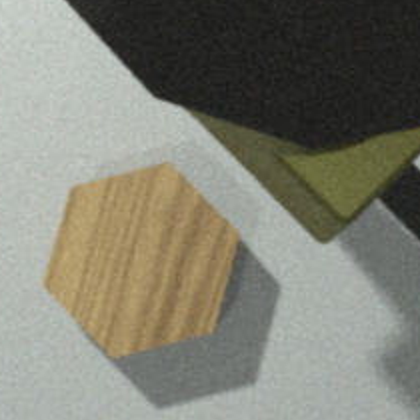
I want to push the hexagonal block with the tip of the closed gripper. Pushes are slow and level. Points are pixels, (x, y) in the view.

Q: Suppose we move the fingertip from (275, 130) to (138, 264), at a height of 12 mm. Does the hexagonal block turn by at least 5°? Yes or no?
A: No
